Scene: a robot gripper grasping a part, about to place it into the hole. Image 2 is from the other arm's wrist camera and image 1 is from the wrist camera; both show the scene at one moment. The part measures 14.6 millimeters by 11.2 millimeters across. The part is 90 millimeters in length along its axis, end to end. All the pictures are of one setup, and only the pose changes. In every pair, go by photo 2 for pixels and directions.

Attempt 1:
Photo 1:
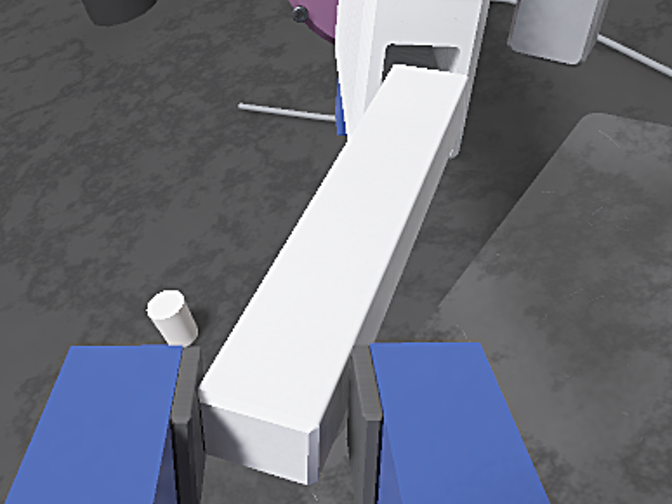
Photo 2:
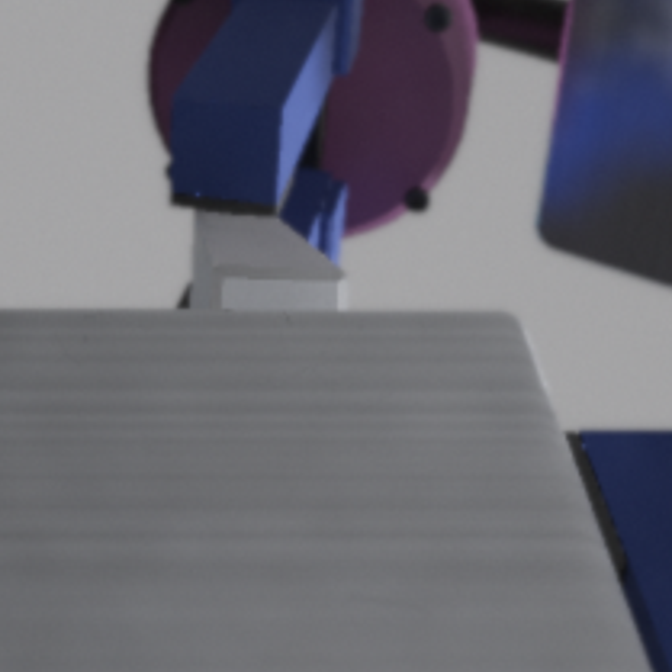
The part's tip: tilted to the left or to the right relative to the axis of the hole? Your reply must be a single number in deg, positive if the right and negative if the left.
3.5

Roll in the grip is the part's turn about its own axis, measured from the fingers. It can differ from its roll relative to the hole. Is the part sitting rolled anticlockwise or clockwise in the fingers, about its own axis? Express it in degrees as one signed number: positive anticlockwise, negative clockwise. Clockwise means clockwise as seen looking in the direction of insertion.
0.4

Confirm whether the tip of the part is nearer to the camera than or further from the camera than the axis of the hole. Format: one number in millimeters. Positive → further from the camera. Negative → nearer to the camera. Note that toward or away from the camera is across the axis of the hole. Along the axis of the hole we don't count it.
0.4

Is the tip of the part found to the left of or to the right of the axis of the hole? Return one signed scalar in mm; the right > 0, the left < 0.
1.6

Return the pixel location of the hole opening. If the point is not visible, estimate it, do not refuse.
(259, 446)

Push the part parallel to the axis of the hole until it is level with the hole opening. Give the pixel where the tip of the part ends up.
(281, 449)

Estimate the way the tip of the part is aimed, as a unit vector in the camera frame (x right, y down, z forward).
[0.07, 0.12, -0.99]

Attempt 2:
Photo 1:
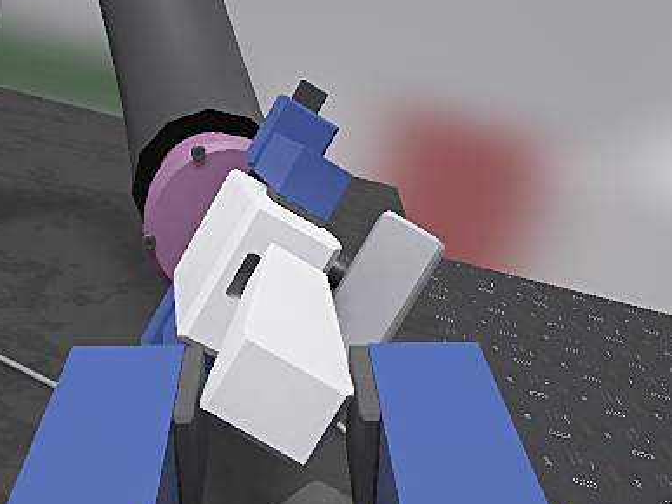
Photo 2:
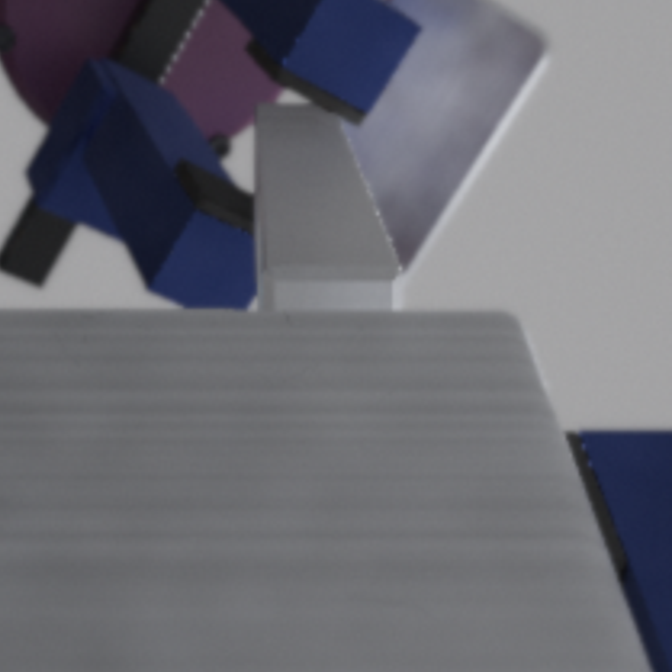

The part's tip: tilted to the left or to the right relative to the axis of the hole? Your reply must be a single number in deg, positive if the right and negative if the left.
0.8

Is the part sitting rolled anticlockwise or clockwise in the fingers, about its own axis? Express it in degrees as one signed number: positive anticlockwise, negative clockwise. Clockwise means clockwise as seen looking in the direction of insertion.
-30.7

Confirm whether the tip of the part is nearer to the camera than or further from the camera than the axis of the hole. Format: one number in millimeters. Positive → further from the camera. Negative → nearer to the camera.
0.0

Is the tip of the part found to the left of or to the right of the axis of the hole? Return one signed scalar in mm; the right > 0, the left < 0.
5.9

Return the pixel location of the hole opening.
(259, 446)

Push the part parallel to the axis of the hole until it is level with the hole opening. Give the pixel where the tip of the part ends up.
(341, 440)

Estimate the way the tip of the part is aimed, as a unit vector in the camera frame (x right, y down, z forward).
[0.02, 0.28, -0.96]

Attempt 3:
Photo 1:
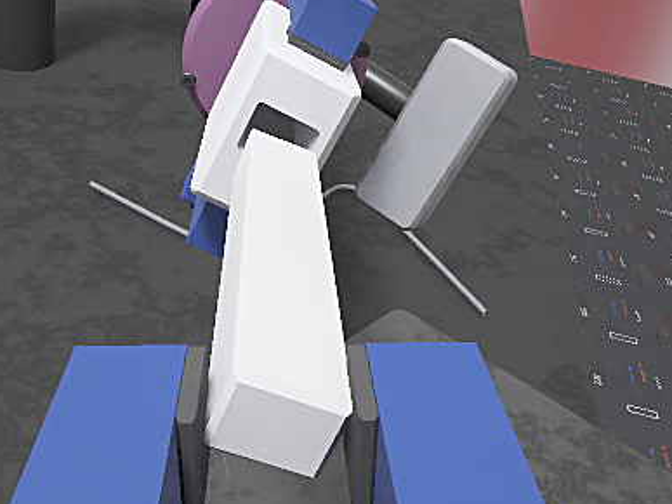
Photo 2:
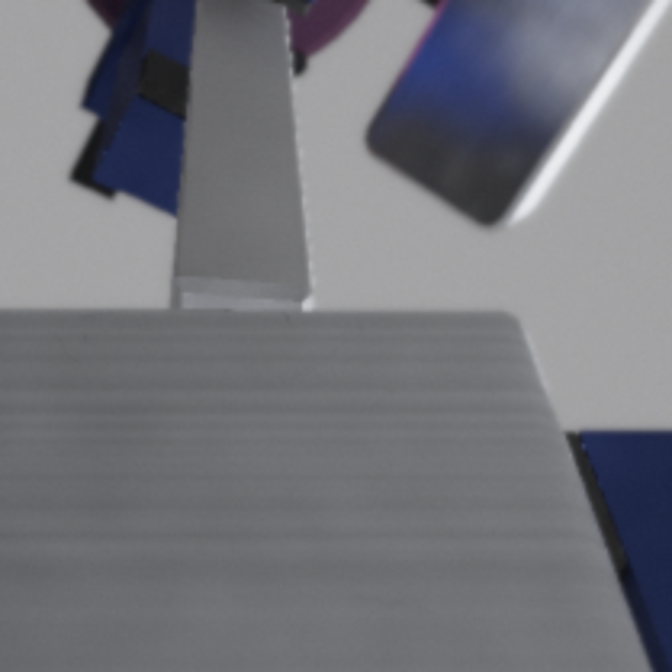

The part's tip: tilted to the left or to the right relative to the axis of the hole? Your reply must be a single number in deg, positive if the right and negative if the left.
0.0

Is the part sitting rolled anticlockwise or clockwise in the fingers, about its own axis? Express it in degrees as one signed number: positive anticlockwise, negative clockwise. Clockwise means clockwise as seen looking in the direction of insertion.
-22.4

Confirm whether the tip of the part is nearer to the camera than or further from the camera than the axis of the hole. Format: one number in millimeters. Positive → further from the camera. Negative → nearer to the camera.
-0.1

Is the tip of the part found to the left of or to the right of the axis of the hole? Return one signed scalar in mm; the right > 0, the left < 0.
-1.8

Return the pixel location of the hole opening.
(259, 446)

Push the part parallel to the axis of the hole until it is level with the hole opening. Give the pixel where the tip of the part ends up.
(234, 445)

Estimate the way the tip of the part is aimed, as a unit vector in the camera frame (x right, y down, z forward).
[0.02, 0.46, -0.89]
